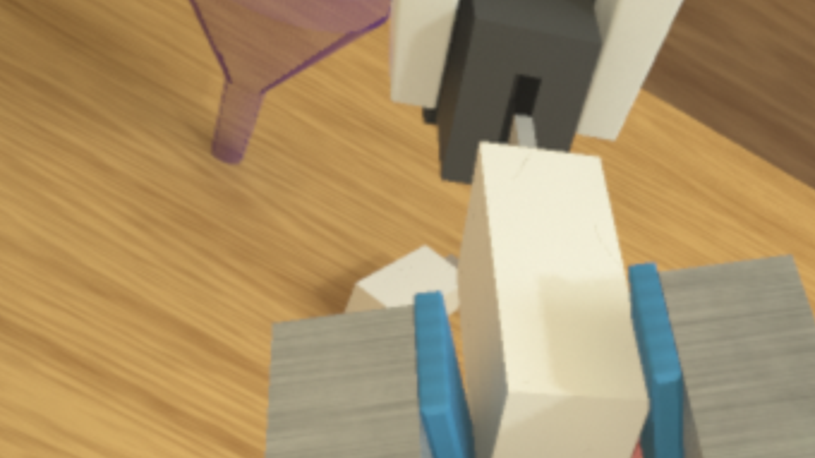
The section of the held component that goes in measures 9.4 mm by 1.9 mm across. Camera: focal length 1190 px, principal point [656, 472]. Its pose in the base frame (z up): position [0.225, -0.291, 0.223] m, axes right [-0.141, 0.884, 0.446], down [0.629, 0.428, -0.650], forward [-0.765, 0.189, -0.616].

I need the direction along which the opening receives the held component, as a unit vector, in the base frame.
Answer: [-0.93, -0.35, 0.05]
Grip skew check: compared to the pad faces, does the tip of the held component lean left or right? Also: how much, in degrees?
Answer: 0°
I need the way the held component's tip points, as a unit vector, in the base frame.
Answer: [-0.93, -0.36, 0.05]
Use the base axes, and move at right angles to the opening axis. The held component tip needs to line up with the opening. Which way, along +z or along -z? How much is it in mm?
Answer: 1 mm -z
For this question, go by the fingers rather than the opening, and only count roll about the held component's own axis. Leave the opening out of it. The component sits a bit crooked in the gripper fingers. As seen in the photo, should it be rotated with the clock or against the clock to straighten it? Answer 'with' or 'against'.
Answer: against
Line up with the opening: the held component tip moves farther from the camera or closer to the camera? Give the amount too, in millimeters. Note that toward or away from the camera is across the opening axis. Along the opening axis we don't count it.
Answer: 2 mm farther
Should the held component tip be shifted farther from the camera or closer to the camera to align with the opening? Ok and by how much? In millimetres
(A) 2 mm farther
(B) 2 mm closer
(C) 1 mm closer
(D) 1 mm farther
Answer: A
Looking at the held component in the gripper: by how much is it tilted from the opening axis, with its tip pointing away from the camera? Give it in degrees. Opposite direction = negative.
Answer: 0
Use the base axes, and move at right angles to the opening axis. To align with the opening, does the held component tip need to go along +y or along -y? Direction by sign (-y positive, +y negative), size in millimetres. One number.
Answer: -2
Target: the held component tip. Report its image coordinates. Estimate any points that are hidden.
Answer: [515, 150]
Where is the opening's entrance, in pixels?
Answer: [518, 115]
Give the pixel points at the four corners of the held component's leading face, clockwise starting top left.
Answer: [514, 115], [530, 117], [516, 183], [501, 181]
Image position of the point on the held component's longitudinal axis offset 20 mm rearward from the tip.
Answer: [532, 267]
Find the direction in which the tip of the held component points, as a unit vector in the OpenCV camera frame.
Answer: [-0.16, -0.77, 0.62]
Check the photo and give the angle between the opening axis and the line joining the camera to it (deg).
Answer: 35
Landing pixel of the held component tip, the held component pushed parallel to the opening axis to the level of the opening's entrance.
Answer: [509, 101]
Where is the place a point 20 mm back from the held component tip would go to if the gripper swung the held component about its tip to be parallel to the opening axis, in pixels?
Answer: [531, 267]
